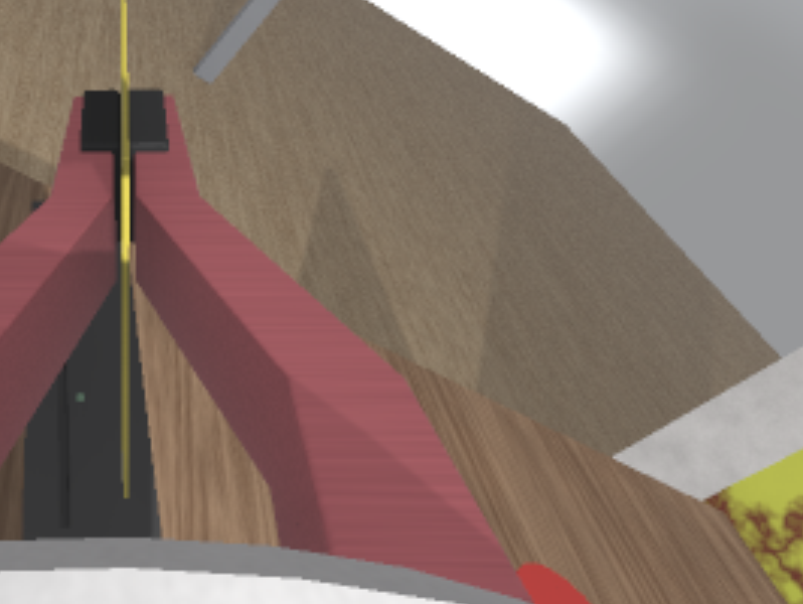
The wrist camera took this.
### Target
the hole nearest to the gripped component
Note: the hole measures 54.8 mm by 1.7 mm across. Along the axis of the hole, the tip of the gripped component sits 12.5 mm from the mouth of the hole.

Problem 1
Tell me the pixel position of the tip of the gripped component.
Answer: [124, 370]
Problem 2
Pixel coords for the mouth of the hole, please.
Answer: [63, 399]
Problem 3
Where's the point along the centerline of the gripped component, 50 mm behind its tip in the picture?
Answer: [124, 209]
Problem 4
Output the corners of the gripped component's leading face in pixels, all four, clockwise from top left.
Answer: [121, 278], [125, 278], [127, 491], [123, 491]
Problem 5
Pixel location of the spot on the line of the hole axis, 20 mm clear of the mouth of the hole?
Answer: [58, 346]
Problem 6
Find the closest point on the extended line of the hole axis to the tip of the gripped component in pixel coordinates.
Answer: [60, 366]
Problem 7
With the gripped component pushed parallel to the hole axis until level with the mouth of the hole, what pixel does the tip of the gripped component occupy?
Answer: [124, 403]
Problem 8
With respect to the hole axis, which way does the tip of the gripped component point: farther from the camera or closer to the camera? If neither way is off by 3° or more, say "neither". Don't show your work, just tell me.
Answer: neither
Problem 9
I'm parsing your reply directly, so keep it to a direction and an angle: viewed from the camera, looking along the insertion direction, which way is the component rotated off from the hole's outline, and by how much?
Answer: clockwise 4.5°
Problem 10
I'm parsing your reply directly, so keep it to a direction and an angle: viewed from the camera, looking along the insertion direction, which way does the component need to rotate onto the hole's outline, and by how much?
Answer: counterclockwise 4.5°
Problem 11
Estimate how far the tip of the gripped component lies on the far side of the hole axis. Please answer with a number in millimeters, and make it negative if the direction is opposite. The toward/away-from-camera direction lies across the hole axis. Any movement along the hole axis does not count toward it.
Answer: -2
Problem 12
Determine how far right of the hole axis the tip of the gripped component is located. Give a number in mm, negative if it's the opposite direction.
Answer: 14
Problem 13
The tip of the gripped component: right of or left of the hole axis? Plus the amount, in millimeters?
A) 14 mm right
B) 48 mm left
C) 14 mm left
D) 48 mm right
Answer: A
